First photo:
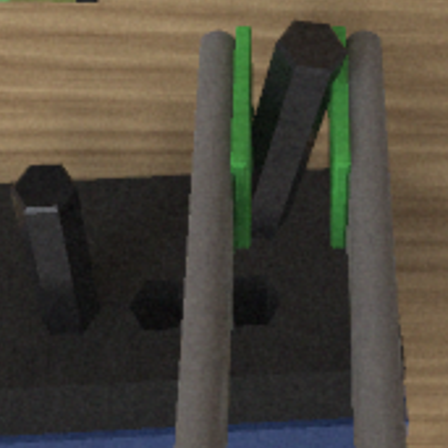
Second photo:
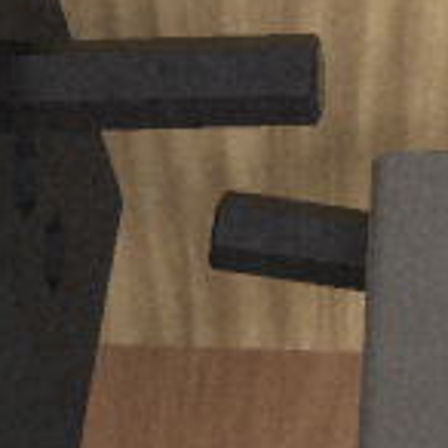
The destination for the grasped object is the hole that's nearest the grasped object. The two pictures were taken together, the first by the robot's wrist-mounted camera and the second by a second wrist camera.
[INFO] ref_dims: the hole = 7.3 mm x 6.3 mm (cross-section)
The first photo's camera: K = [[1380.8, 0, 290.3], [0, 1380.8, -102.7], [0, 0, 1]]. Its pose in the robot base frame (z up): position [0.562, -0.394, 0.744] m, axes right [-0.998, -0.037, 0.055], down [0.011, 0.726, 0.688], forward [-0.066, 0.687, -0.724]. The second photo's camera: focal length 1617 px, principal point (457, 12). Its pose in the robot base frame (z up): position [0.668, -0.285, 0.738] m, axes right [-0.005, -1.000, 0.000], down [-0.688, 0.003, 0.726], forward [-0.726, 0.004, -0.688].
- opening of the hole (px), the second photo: (54, 252)
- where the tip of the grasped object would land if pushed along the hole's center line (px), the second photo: (62, 232)
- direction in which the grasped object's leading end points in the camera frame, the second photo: [-0.99, -0.15, -0.03]
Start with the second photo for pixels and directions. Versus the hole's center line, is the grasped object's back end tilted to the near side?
no
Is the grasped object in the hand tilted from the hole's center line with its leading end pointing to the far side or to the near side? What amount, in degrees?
5.1 deg to the near side
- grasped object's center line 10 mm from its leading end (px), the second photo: (332, 246)
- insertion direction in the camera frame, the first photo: [0.00, 0.72, 0.69]
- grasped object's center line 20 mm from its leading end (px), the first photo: (289, 117)
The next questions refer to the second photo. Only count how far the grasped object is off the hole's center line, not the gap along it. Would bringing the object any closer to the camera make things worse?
No
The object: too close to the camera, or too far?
Too far
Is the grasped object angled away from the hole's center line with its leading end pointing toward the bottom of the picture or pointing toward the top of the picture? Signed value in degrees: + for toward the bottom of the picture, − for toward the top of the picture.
-9.9
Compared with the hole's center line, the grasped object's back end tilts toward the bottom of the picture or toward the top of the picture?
down
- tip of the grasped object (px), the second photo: (215, 228)
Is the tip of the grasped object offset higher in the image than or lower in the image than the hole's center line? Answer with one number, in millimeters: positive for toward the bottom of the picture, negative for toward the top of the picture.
-1.7
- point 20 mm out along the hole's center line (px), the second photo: (295, 246)
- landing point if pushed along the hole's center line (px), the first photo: (259, 278)
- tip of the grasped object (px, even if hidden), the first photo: (257, 215)
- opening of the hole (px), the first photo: (251, 300)
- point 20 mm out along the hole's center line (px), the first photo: (247, 200)
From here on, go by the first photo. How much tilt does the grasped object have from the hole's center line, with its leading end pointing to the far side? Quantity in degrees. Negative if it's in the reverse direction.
5.0
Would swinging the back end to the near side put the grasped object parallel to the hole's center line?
no
